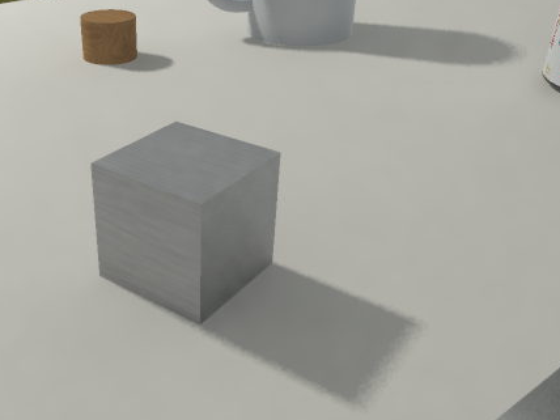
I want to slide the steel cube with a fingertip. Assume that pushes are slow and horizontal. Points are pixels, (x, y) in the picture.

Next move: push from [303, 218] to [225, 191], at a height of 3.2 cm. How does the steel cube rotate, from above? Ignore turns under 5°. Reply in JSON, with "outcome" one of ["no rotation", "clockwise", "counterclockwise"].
{"outcome": "no rotation"}
